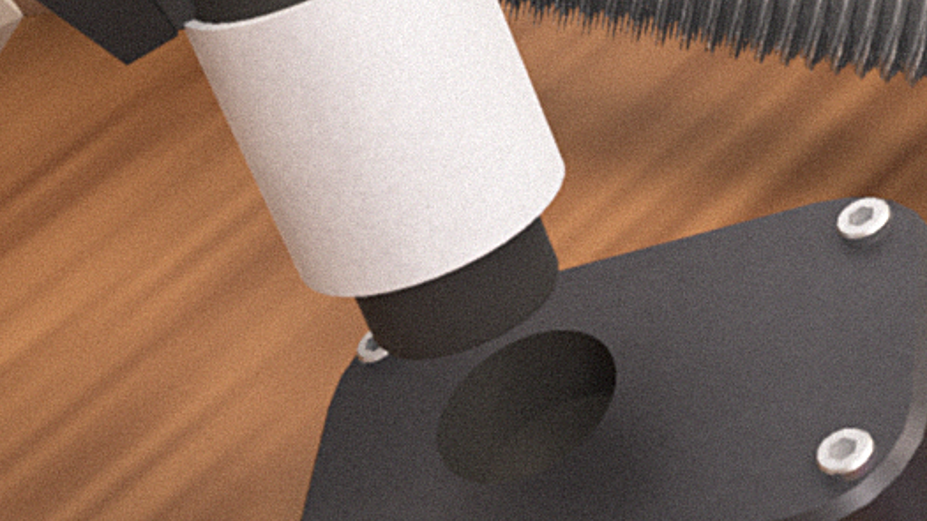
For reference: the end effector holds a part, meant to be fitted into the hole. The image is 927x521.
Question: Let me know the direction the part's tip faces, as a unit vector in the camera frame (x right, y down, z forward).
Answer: [0.43, 0.80, 0.43]

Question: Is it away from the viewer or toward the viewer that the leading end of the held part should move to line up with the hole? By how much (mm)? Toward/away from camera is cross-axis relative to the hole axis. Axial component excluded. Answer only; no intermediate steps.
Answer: 3.9 mm toward

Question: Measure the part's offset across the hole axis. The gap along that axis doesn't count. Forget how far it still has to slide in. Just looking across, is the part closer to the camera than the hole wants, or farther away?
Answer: farther away

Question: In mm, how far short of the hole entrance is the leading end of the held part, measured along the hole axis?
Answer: 9.0 mm

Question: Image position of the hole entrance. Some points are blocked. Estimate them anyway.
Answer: [524, 405]

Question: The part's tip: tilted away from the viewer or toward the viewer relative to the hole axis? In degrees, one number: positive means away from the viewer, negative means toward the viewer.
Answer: -12

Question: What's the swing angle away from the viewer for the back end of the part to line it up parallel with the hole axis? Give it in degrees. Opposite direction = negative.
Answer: -12

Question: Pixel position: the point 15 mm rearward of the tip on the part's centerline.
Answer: [400, 151]

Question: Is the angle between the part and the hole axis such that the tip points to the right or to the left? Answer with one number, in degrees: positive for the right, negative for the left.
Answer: -10

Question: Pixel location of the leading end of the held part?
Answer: [468, 306]

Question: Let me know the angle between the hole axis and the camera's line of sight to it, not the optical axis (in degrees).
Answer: 51

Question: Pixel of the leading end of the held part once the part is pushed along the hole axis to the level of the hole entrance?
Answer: [517, 375]

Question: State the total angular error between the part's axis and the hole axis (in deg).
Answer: 16
